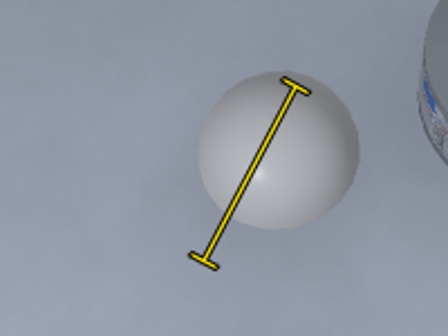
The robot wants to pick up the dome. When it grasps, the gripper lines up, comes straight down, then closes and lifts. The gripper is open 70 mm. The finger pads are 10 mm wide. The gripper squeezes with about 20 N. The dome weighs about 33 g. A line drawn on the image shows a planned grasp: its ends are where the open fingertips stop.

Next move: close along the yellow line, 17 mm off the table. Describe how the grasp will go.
A finger hits the dome on the way in.
